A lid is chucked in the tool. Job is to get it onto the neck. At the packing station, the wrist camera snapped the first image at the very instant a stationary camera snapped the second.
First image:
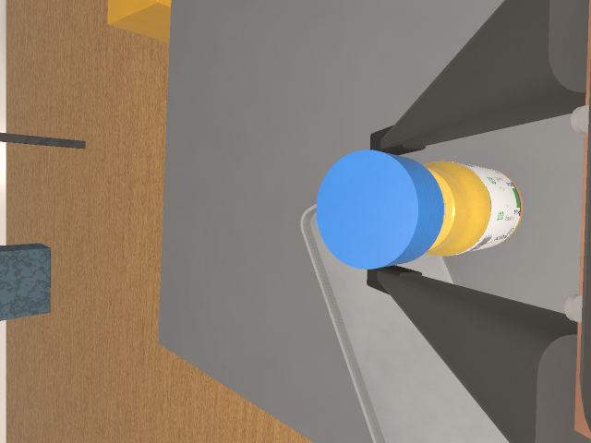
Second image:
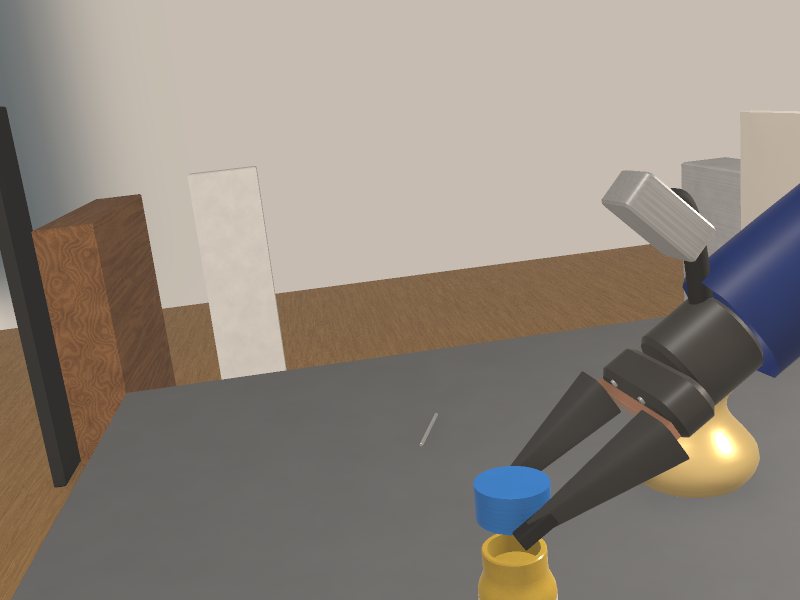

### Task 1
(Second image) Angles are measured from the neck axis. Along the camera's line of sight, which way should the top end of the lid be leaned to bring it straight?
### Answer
Toward the camera
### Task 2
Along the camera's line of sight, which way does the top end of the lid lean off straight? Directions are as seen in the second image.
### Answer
Away from the camera
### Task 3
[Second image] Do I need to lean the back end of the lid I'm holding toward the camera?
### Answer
Yes.
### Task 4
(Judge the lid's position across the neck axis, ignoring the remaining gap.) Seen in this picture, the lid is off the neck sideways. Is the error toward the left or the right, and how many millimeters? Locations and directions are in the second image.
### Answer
Toward the right, 1.3 mm
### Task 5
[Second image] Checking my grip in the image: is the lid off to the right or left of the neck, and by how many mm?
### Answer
Right, 1.3 mm
